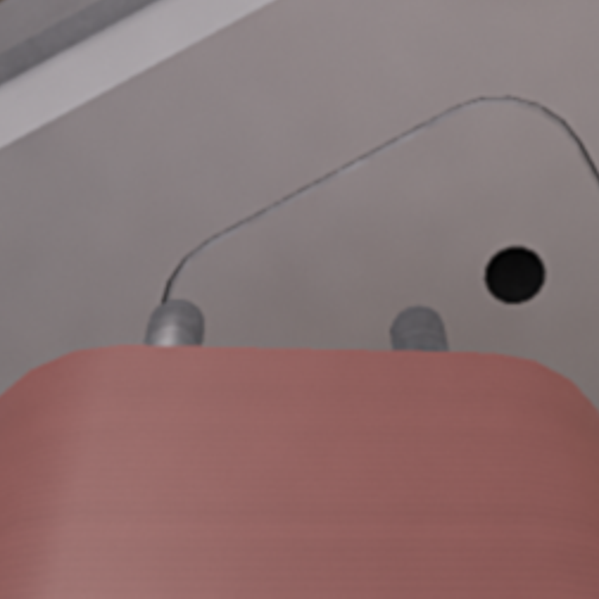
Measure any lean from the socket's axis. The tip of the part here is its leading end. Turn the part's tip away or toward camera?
toward

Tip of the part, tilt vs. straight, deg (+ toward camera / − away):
-2°

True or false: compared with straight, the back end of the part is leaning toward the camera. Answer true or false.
true

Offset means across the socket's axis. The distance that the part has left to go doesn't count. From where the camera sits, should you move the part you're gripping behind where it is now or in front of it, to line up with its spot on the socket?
Behind

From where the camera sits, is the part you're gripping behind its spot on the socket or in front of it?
In front

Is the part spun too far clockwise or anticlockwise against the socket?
clockwise

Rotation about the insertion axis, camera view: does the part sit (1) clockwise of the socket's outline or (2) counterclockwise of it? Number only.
1

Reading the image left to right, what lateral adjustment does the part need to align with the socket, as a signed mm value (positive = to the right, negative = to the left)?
+10.1 mm

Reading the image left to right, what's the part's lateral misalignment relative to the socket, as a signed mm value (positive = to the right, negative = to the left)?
-10.1 mm

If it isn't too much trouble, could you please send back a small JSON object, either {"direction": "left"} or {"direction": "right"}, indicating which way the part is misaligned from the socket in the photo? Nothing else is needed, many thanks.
{"direction": "left"}

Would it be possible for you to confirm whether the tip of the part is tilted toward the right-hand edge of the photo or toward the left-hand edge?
It is tilted toward the left-hand edge.
